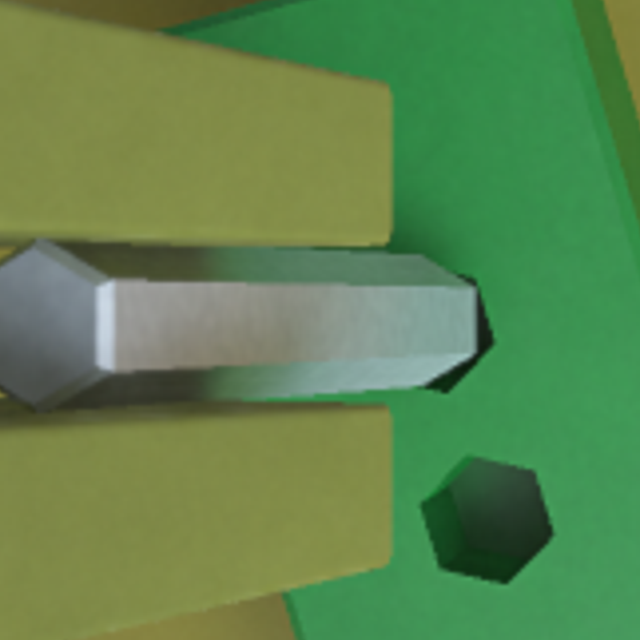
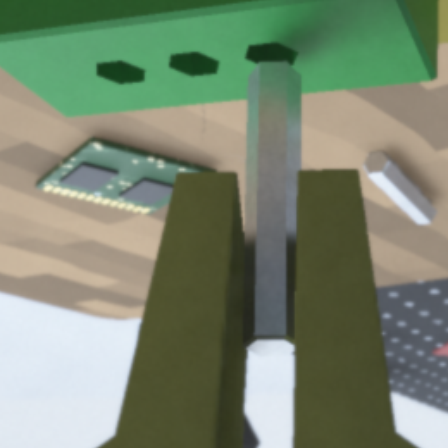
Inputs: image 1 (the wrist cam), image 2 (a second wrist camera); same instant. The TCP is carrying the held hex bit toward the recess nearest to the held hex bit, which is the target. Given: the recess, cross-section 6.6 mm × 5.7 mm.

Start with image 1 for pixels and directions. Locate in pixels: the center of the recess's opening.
(427, 327)
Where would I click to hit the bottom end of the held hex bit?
(424, 320)
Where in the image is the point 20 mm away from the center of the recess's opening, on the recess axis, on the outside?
(321, 361)
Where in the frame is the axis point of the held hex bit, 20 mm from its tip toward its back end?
(221, 323)
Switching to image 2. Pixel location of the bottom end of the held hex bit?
(274, 73)
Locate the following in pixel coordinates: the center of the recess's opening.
(271, 55)
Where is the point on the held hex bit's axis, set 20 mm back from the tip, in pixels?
(273, 230)
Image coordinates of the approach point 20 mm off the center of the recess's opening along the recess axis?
(261, 223)
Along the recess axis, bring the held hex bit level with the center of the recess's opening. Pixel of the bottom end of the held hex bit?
(275, 56)
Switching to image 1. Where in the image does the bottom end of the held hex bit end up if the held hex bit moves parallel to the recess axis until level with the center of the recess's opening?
(433, 317)
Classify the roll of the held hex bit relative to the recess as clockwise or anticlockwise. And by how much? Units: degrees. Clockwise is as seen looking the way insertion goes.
16 deg clockwise
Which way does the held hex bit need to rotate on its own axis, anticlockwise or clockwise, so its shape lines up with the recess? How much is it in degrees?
16 deg anticlockwise
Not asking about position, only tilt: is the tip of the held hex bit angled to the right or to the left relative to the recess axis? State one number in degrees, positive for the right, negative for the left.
10
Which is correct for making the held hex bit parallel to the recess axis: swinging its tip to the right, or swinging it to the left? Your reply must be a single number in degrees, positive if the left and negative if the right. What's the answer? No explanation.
10
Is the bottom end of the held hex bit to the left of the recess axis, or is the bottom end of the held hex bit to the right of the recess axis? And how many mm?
0.3 mm right
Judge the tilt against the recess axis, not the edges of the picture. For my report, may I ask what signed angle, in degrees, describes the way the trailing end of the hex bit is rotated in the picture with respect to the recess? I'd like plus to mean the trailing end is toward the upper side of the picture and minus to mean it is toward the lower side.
+3°
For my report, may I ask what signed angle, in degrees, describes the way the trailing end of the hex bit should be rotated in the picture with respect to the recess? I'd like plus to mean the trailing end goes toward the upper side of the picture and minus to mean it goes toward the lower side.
-3°
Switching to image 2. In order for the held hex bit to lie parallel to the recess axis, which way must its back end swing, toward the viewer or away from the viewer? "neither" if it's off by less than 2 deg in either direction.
Away
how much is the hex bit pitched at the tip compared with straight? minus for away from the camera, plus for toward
-11°
